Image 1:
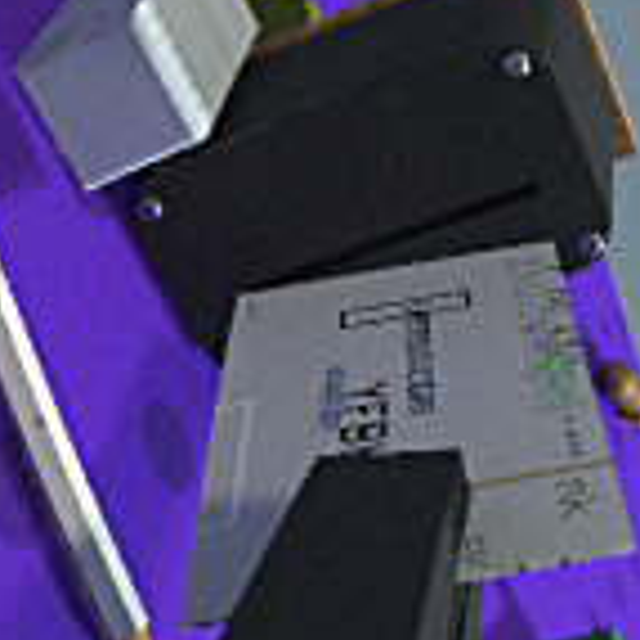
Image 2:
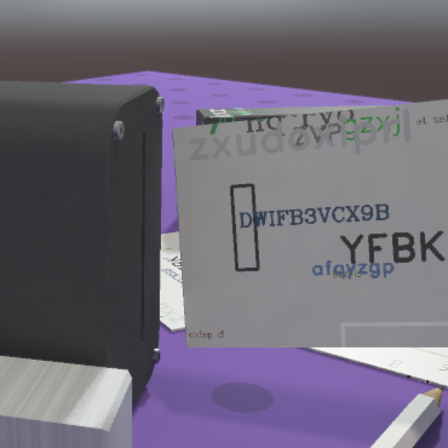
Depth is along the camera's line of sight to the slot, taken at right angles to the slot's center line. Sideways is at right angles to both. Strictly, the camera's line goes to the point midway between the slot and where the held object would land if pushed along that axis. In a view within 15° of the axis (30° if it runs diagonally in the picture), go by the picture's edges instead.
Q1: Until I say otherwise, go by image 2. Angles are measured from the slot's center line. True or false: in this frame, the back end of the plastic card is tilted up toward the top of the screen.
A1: True

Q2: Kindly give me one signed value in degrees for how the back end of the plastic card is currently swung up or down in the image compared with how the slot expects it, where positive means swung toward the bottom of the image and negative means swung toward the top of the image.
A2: -8°

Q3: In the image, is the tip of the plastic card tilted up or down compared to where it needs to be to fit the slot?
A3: down

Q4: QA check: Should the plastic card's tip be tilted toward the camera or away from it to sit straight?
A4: The tip should be tilted 3° toward the camera.

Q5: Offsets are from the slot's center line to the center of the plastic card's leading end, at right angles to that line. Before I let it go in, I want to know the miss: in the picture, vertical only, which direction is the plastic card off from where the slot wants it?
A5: Up
